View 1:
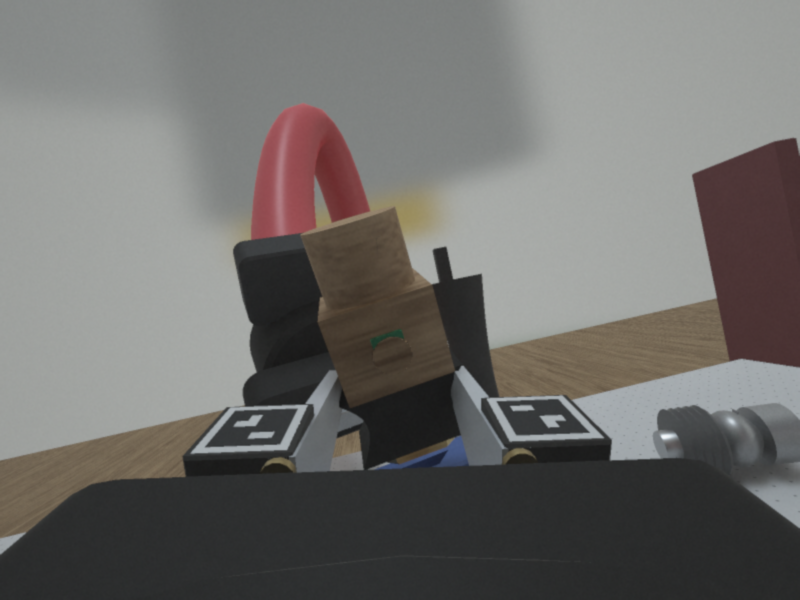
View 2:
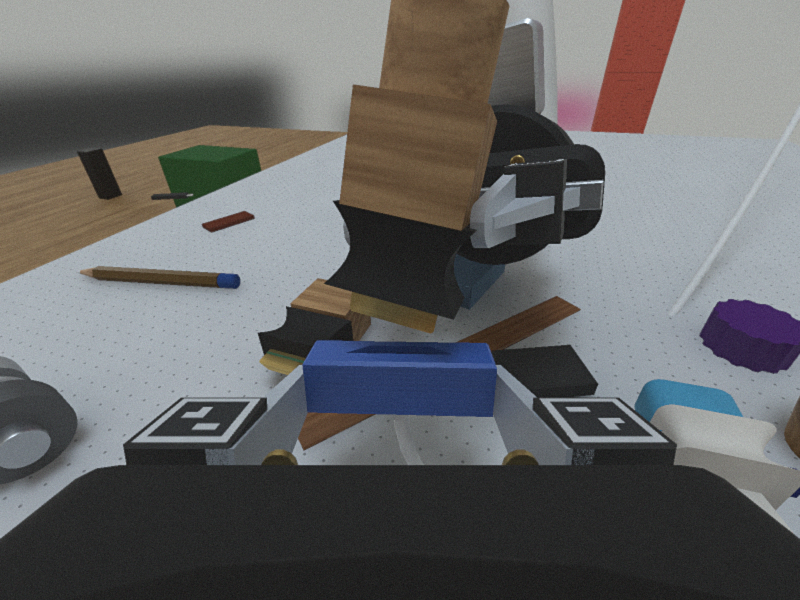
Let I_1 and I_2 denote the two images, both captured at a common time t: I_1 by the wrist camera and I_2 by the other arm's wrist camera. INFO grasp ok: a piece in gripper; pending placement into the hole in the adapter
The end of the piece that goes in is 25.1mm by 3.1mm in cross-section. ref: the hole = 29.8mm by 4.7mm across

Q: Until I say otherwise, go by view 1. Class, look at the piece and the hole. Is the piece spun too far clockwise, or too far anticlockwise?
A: clockwise
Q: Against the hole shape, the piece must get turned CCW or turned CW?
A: CCW
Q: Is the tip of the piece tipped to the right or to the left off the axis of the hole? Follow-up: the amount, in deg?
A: right, 9.5°
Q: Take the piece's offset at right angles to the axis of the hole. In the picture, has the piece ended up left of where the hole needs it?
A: No
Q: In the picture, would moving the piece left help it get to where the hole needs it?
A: Yes
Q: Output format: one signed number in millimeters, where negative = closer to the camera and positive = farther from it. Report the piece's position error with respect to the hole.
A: -2
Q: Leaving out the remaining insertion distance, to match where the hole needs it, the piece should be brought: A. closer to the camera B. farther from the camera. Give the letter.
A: B
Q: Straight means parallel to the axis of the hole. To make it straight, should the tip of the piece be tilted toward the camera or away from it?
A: The tip should be tilted 4.0° toward the camera.
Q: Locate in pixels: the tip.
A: [422, 452]
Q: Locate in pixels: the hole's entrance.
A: [413, 468]
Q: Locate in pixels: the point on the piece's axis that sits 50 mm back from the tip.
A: [376, 310]
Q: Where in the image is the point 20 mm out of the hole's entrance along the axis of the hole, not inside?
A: [406, 414]
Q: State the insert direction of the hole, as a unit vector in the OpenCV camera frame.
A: [0.11, 0.97, 0.23]
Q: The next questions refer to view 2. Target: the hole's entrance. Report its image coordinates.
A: [399, 349]
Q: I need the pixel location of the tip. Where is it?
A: [391, 320]
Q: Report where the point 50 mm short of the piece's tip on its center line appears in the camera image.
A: [426, 130]
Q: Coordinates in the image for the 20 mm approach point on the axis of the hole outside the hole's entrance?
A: [399, 281]
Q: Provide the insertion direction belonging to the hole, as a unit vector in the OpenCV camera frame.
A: [0.01, 0.94, 0.34]
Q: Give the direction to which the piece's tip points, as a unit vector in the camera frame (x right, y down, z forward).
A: [-0.17, 0.92, 0.34]
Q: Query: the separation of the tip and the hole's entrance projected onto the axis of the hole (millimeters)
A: 7 mm
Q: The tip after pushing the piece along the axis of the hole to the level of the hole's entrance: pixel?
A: [392, 343]
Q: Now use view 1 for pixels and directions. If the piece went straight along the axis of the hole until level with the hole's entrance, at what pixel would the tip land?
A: [424, 472]
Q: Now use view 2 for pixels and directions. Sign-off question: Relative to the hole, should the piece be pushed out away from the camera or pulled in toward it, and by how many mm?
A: In toward the camera, 4 mm
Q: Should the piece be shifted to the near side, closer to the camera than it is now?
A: Yes
